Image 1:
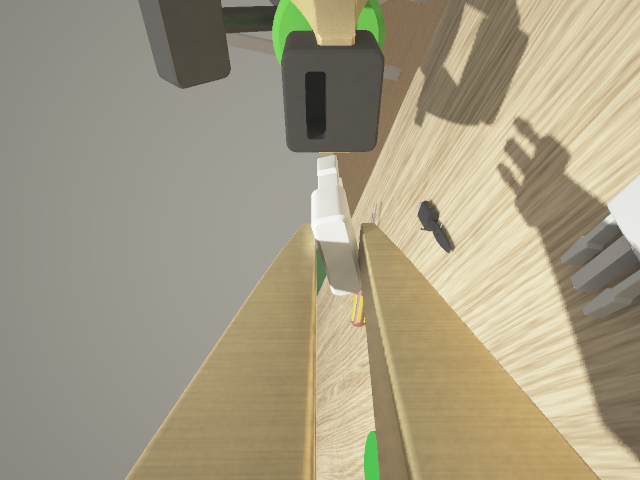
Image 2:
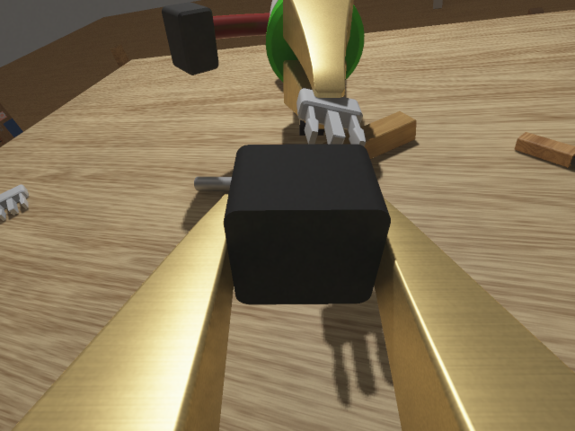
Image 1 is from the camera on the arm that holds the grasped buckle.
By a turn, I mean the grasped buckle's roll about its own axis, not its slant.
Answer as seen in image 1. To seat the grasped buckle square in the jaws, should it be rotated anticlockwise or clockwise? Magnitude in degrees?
clockwise, 13°

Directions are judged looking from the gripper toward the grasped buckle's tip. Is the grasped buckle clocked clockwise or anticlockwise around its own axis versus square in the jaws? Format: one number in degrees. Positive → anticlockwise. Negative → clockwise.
13

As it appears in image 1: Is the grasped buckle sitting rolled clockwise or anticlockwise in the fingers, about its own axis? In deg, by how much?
anticlockwise, 13°

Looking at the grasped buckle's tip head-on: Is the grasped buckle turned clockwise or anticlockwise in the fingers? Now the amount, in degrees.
clockwise, 13°

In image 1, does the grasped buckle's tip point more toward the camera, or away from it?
away
